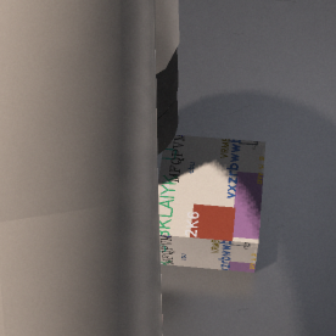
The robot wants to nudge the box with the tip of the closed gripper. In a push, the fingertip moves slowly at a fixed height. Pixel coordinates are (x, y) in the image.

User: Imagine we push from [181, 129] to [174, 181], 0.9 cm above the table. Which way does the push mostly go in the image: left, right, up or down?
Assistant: down

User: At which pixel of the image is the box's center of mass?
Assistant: [209, 202]

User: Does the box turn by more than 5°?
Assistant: Yes
